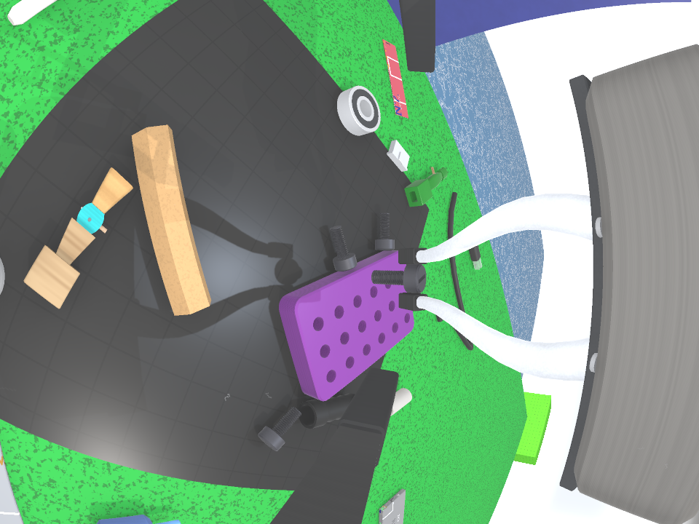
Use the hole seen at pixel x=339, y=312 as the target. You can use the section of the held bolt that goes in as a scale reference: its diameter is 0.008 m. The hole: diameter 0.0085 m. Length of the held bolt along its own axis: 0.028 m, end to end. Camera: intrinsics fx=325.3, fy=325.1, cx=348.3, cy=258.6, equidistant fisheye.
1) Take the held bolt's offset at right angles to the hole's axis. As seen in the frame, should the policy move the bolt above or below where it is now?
Below
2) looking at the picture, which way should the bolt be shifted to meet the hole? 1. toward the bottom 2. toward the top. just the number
1
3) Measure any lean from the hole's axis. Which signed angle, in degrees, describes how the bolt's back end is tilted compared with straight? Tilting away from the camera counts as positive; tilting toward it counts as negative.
+9°
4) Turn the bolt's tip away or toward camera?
away
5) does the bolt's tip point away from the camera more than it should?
no
